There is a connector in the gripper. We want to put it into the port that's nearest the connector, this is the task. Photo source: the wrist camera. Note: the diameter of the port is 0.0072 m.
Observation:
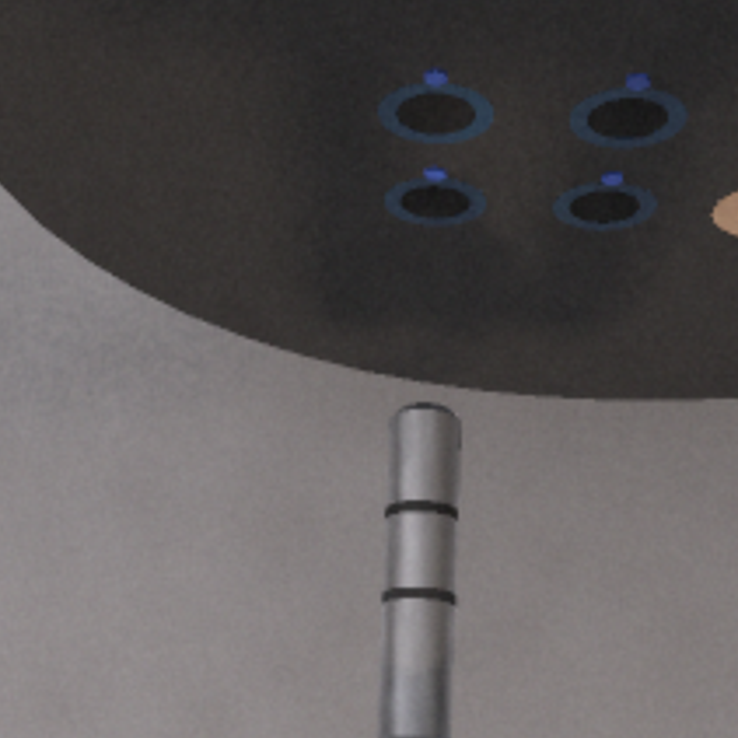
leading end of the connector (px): x=425, y=411
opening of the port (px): x=435, y=113
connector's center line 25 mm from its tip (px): x=415, y=693
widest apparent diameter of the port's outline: 80 px
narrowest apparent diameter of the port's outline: 42 px
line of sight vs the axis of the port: 60.9°
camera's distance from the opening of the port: 13.8 cm
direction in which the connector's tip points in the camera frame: [0.04, -0.99, 0.16]
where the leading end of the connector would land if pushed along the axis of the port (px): x=436, y=121
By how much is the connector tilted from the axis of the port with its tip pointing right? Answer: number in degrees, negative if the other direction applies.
0.0
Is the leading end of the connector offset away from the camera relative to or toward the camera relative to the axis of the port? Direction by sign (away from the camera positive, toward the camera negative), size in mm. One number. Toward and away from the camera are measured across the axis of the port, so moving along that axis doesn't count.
+1
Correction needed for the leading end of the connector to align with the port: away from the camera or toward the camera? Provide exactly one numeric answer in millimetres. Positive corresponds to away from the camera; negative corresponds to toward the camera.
-1
